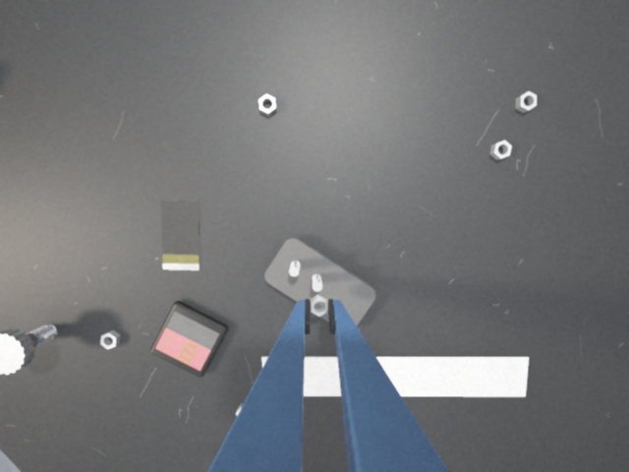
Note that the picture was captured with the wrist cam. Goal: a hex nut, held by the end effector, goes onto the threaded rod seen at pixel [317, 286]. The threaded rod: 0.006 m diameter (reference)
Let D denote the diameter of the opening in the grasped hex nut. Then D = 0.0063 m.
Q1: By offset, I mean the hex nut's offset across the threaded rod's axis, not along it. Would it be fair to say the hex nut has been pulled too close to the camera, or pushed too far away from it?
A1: pushed

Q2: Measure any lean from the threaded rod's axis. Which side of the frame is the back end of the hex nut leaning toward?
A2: Right

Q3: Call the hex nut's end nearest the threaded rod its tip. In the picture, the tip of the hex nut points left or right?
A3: left

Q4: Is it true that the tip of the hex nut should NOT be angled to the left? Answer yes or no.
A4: yes
